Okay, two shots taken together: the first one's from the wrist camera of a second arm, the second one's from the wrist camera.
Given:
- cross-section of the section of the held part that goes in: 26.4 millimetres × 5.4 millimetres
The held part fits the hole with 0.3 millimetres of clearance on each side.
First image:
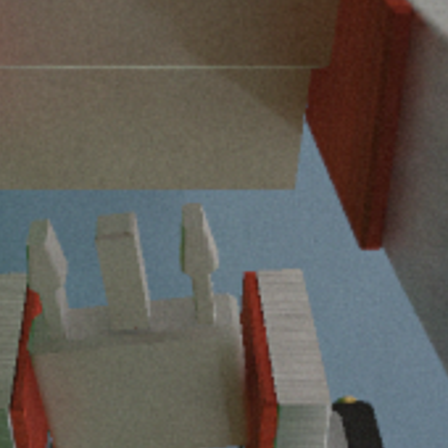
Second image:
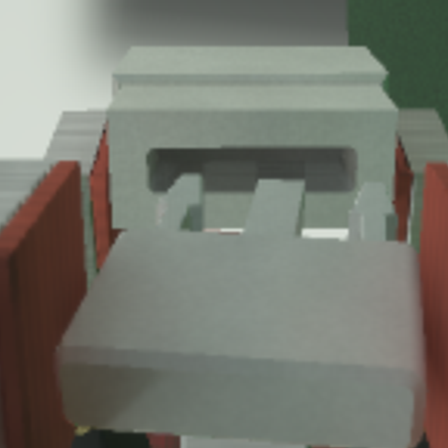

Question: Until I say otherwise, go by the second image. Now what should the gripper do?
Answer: Tilt the held part's back end 9° to the right and 7° nearer to the camera, pivoting on its tip. Move the held part 3 mm to the left. Then guide it straight in.
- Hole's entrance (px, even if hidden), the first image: [139, 147]
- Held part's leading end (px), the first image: [114, 223]
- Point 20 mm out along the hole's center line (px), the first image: [139, 259]
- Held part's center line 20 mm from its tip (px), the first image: [135, 336]
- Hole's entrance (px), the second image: [252, 170]
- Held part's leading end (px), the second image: [281, 199]
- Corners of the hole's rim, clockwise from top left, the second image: [146, 147], [357, 147], [355, 192], [148, 193]
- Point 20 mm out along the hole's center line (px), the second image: [254, 217]
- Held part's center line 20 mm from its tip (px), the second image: [262, 283]
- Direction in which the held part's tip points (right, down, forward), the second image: [0.14, -0.49, 0.86]
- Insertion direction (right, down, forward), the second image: [0.00, -0.37, 0.93]
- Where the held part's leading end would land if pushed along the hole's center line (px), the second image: [277, 170]
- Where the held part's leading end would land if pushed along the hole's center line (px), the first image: [113, 147]
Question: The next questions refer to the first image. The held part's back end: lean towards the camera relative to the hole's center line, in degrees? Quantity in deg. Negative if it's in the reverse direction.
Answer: +8
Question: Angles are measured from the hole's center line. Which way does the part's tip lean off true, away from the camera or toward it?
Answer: Away
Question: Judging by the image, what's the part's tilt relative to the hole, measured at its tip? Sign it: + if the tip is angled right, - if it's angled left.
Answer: -8°
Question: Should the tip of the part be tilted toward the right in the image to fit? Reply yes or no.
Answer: yes
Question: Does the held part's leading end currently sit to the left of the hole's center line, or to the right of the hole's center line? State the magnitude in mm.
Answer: 3 mm left
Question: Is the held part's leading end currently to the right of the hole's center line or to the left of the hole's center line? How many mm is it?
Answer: 3 mm left
